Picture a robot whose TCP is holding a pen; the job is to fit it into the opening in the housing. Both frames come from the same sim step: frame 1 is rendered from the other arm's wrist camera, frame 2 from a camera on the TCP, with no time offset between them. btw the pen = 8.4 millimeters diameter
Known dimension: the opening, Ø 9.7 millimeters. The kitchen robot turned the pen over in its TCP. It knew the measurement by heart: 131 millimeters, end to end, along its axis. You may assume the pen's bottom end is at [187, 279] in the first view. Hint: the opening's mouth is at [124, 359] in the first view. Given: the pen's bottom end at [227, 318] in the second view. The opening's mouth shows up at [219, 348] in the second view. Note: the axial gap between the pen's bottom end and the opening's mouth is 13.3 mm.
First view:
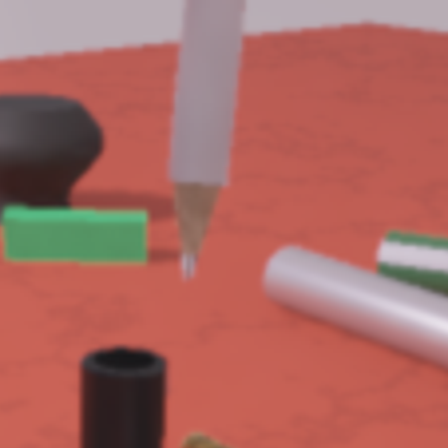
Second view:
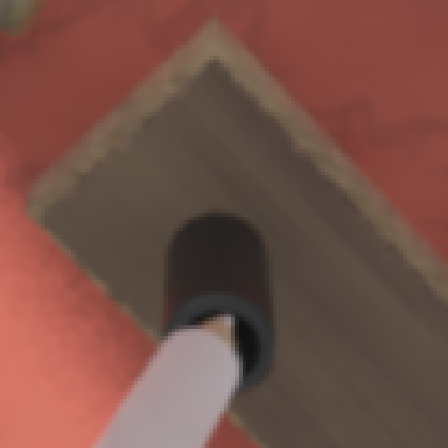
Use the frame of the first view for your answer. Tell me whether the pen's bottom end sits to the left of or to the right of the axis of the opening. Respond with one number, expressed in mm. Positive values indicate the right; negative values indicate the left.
9
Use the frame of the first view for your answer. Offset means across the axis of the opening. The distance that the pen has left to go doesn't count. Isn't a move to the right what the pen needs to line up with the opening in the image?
No
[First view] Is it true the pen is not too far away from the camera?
Yes
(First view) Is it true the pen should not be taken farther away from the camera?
No
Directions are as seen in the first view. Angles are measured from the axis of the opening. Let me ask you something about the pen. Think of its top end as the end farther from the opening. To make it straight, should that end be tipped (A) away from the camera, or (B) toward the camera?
B
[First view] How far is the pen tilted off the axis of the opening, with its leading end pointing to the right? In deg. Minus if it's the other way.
-3
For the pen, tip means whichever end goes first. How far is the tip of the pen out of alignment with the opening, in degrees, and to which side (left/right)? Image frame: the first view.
3 degrees, left
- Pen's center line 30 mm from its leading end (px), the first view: [209, 58]
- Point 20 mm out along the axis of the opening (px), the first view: [128, 225]
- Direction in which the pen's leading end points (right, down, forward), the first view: [-0.08, 0.97, 0.23]
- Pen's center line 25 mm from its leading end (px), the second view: [168, 416]
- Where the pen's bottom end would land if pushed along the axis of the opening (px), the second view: [225, 274]
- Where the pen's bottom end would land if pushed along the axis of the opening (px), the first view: [183, 368]
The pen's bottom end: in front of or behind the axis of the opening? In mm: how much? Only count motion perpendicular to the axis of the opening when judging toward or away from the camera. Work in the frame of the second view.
In front, 9 mm
